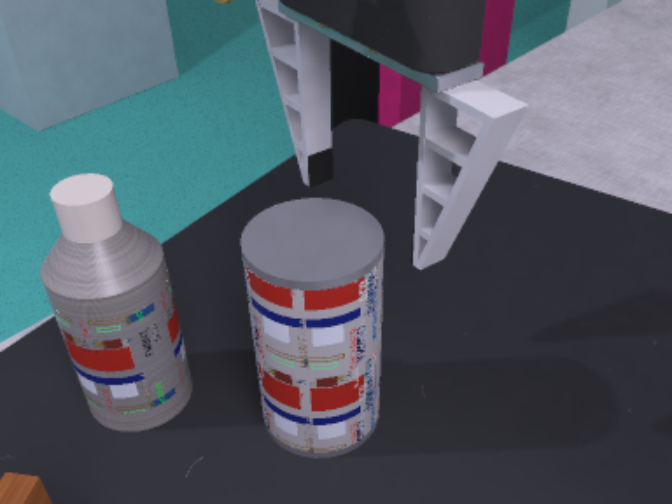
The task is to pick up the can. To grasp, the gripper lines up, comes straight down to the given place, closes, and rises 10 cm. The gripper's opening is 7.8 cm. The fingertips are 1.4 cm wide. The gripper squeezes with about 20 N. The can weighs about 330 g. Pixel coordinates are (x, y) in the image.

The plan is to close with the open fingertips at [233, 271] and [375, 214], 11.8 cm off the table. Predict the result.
It's held firmly, and lifts cleanly.
